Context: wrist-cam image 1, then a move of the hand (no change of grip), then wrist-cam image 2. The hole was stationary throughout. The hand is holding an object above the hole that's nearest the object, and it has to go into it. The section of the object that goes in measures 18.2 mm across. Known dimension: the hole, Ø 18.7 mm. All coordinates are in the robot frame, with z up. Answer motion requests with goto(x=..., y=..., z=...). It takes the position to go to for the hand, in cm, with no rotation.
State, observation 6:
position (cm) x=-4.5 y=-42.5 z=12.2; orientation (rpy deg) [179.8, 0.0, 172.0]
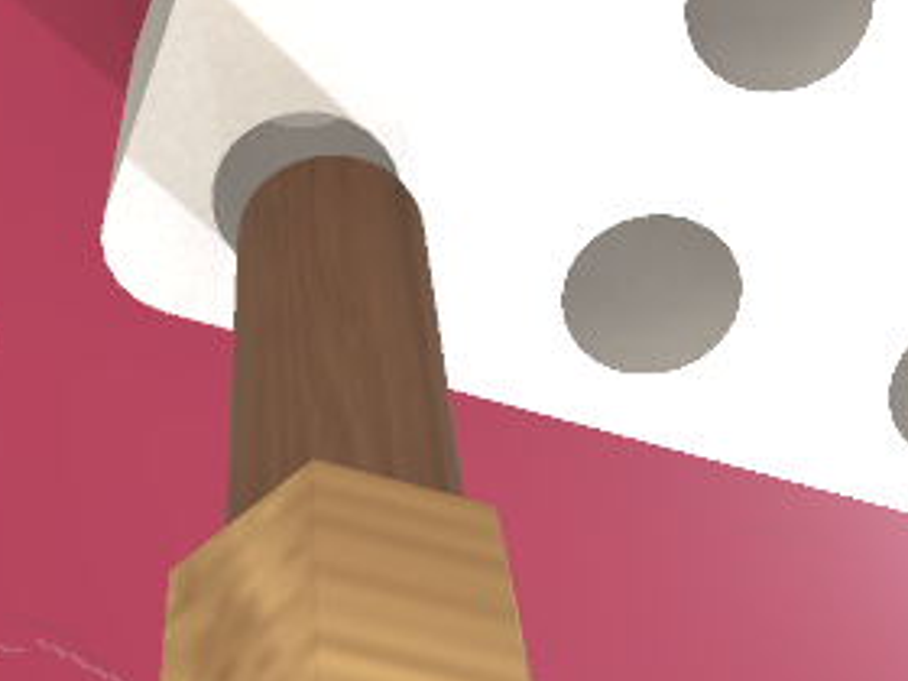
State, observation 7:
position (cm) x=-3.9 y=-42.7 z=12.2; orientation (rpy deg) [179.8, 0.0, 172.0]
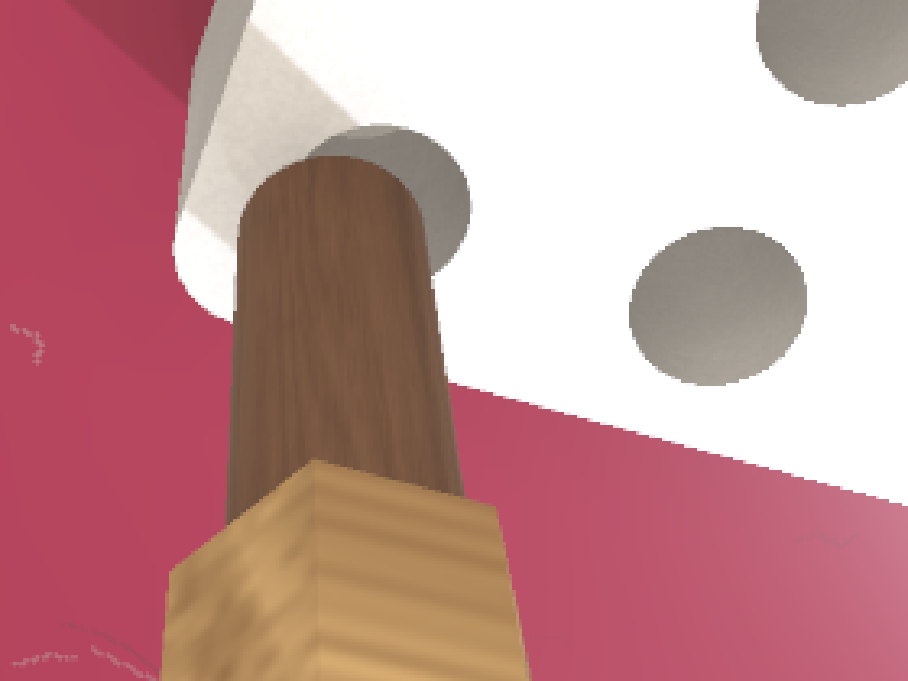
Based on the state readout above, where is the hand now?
x=-3.9 y=-42.7 z=12.2
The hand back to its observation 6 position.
goto(x=-4.5, y=-42.5, z=12.2)
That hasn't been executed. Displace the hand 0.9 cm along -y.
goto(x=-3.9, y=-43.6, z=12.2)
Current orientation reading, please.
[179.8, 0.0, 172.0]
